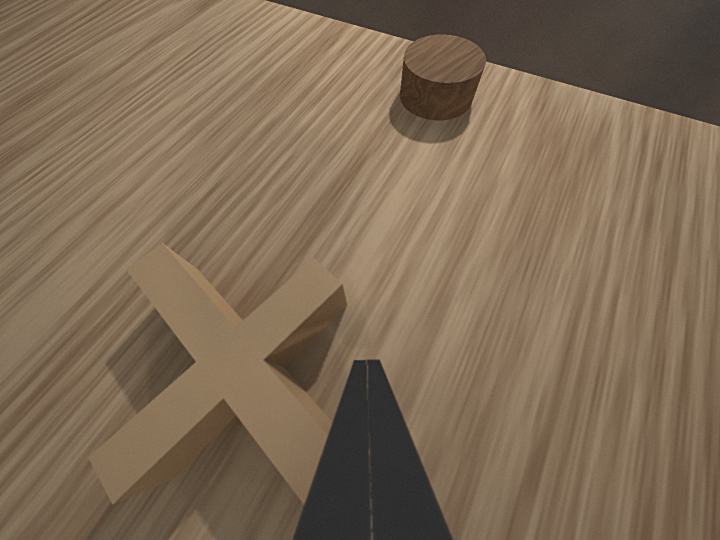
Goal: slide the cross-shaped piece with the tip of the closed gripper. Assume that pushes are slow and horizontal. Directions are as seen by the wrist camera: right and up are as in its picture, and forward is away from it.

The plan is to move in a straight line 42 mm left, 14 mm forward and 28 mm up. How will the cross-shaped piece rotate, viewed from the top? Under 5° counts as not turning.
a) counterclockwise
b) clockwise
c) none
a

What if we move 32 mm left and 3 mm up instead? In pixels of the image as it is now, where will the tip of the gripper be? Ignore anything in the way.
[292, 357]
